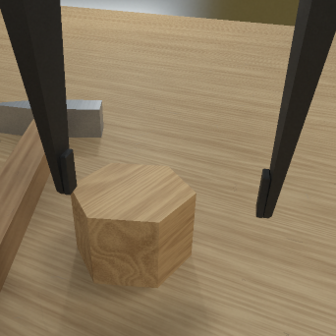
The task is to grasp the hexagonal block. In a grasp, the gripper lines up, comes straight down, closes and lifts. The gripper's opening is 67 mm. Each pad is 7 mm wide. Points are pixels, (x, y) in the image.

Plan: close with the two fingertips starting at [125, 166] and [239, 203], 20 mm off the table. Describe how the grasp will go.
The fingers miss it, and close on air.
